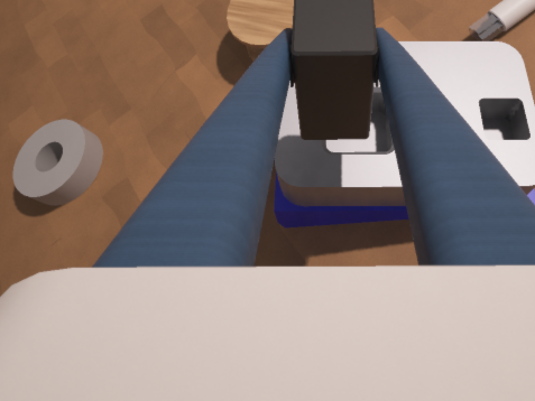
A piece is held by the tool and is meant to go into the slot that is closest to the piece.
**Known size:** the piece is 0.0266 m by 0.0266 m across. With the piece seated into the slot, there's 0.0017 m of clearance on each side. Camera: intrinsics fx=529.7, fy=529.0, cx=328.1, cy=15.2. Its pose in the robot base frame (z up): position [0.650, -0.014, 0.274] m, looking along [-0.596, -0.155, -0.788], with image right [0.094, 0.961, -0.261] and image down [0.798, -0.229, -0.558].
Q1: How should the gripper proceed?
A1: Swing the piece's back end 6° toward the viewer, pivoting on its tip. Move the piece 10.3 mm to the right and 12.3 mm away from the viewer. Then slide it straight in.

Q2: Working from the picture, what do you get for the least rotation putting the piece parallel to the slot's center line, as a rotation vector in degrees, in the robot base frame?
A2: [0, 6, -1]

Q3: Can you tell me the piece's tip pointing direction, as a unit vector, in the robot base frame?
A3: [0.08, -0.25, -0.96]

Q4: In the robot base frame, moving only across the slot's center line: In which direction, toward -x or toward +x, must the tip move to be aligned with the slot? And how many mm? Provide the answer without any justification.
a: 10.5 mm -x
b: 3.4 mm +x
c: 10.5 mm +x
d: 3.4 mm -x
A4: a
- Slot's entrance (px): [358, 119]
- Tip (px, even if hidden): [334, 110]
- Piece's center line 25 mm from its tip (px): [334, 74]
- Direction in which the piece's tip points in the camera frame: [0.01, 0.66, 0.75]
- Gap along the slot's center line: 34.2 mm
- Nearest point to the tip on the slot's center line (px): [361, 84]
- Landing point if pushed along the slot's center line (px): [334, 143]
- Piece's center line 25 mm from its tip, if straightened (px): [334, 80]
